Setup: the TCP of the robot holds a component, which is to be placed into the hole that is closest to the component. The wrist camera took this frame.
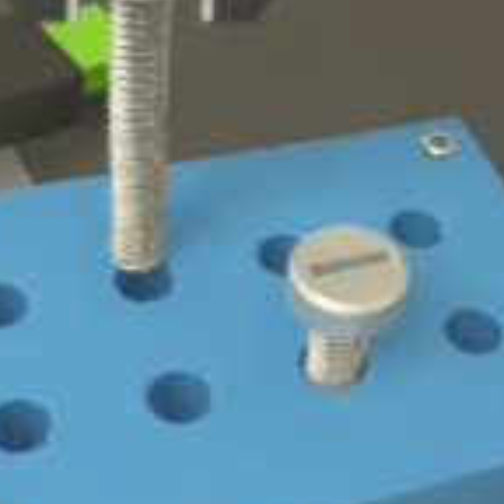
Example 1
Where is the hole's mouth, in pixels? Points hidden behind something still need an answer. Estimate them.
(144, 277)
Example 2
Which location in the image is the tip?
(136, 254)
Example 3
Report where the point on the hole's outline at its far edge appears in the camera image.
(143, 256)
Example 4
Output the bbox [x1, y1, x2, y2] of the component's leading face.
[110, 237, 161, 272]
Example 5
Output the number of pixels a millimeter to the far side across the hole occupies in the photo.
6.7
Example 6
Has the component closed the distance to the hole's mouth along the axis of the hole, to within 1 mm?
yes
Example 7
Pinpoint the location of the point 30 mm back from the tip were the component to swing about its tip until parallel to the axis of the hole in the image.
(127, 33)
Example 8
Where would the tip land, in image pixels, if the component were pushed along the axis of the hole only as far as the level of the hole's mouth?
(136, 256)
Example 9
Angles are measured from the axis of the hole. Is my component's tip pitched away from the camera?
No.
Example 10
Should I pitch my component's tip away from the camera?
Yes.
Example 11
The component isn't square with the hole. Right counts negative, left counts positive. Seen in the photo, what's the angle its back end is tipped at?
-2°
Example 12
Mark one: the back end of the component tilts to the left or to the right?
right
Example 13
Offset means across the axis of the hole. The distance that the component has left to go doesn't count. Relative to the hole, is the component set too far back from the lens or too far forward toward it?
Too far back from the lens, 3.3 mm.
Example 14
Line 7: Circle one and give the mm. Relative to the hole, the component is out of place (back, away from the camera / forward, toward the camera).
Back, away from the camera, 3.3 mm
